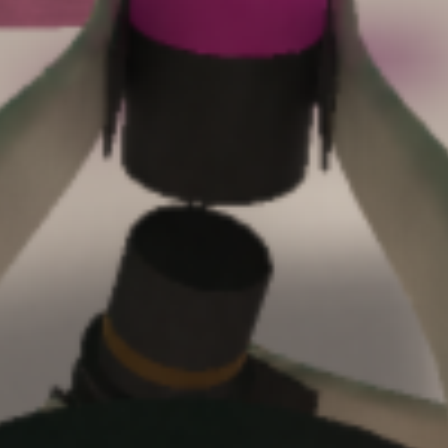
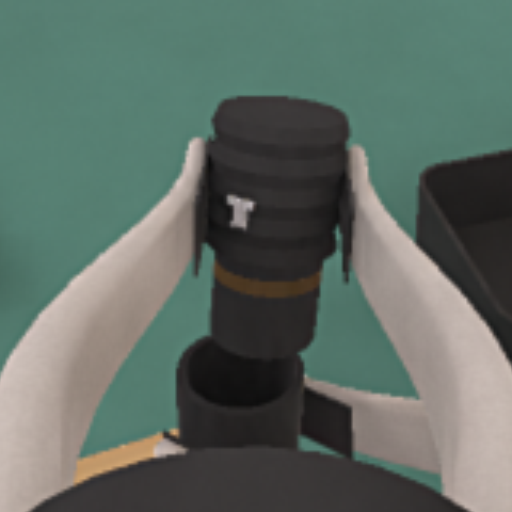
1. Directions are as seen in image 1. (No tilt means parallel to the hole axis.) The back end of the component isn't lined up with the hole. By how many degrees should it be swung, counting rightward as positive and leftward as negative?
+10°

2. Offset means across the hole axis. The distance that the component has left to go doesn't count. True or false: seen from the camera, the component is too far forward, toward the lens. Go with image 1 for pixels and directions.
True

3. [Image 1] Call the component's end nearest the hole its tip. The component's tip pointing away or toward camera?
toward

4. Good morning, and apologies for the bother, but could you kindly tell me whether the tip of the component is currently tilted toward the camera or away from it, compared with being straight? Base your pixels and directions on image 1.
Toward

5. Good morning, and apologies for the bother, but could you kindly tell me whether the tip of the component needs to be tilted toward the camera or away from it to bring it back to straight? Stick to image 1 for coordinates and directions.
Away
